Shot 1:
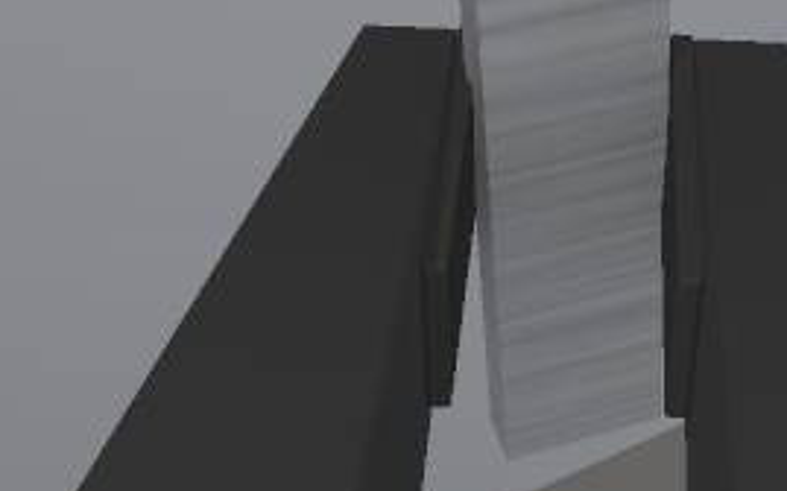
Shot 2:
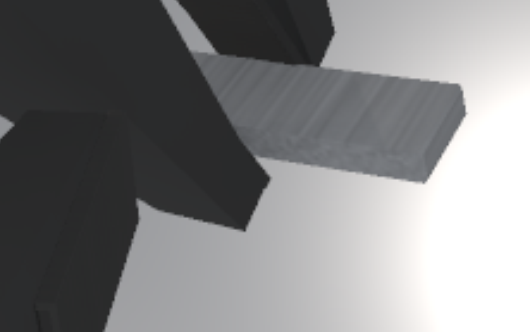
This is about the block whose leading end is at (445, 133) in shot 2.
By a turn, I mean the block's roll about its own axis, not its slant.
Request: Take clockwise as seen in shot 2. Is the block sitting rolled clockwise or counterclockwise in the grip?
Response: clockwise
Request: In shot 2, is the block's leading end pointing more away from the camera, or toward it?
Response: toward
